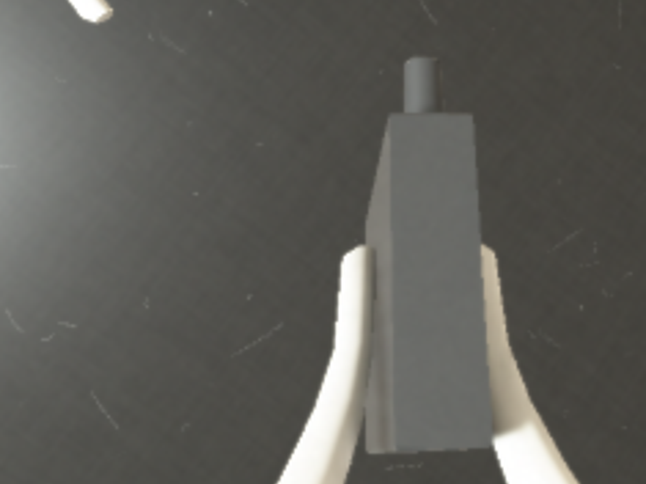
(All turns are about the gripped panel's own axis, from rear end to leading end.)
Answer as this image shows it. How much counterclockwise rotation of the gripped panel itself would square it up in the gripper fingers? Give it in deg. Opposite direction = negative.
6.9
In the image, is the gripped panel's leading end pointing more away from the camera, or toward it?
Away
